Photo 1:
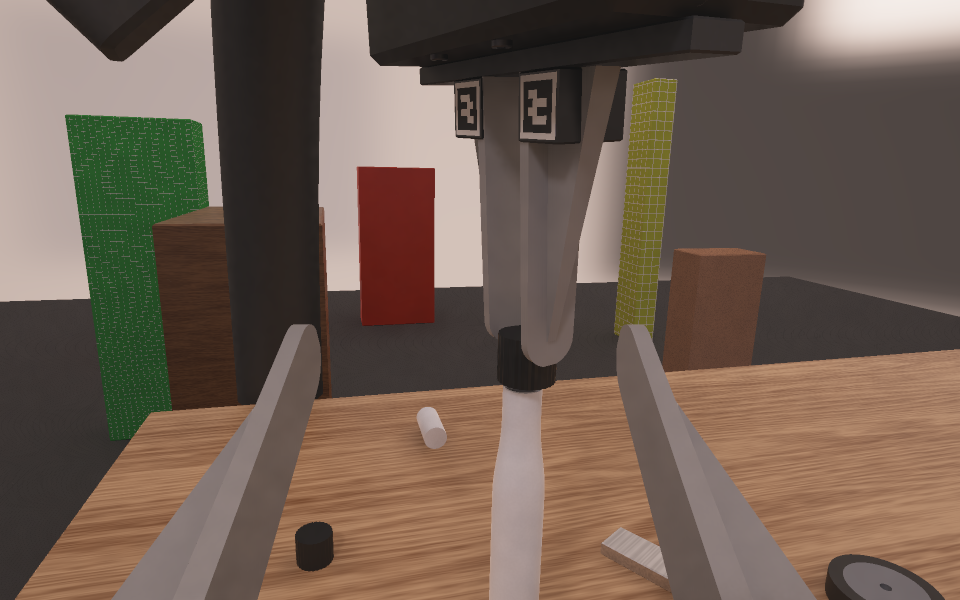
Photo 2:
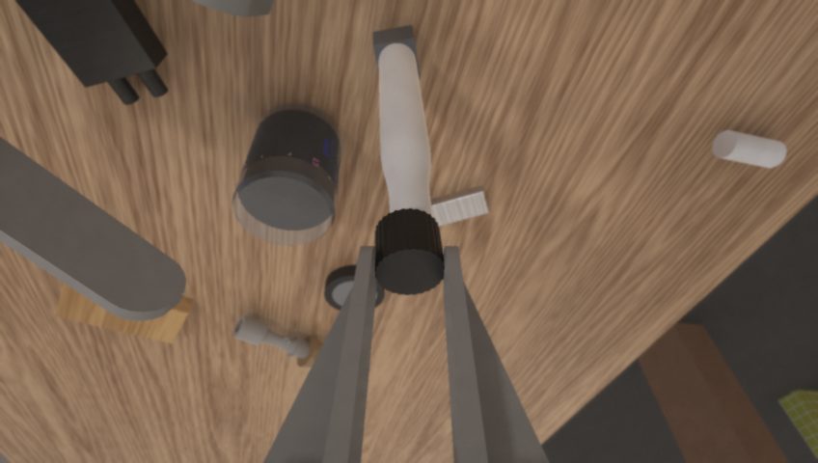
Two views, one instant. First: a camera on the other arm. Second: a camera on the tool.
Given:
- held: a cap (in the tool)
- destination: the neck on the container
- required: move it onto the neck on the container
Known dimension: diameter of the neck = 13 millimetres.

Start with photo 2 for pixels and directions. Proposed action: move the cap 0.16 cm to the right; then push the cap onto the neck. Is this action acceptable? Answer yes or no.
Yes. It's already straight, so go ahead.

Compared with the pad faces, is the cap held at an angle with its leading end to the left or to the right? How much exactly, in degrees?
left, 4 degrees
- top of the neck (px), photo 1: [522, 385]
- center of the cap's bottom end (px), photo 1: [526, 379]
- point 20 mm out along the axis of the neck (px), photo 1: [525, 326]
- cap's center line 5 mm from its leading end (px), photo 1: [526, 364]
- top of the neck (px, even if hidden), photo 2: [412, 225]
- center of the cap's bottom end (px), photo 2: [407, 232]
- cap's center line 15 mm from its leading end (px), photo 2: [410, 271]
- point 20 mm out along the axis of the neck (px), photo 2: [416, 277]
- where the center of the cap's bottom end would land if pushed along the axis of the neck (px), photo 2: [406, 226]
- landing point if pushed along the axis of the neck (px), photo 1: [525, 386]
